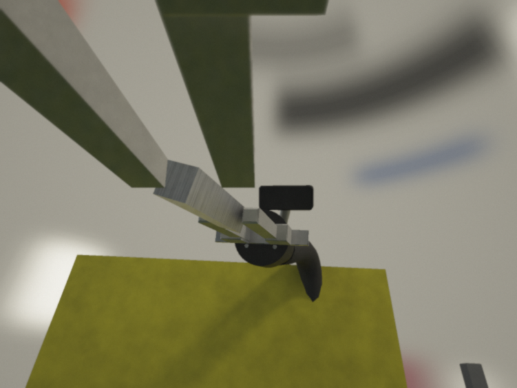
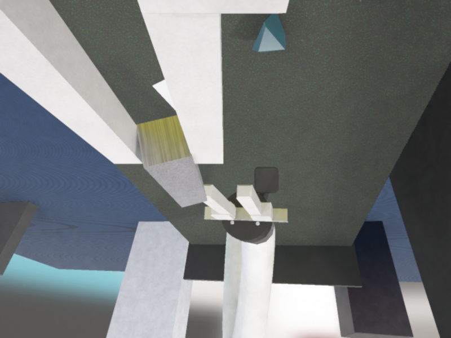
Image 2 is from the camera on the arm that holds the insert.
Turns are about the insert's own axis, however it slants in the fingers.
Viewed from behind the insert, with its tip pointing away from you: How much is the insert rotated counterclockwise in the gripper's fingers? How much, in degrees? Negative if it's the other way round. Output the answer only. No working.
15
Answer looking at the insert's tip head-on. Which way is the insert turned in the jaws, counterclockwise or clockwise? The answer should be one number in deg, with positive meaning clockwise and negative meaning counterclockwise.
15
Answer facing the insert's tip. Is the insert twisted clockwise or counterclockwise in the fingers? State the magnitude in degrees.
clockwise, 15 degrees
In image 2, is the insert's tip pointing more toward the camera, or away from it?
away
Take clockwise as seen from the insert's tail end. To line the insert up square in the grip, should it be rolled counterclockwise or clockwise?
clockwise
